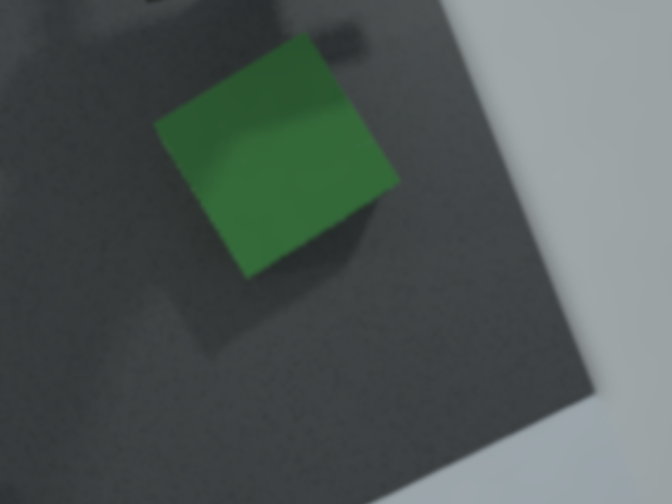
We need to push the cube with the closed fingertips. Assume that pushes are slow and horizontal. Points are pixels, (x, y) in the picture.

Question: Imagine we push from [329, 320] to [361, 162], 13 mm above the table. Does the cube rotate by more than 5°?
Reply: Yes
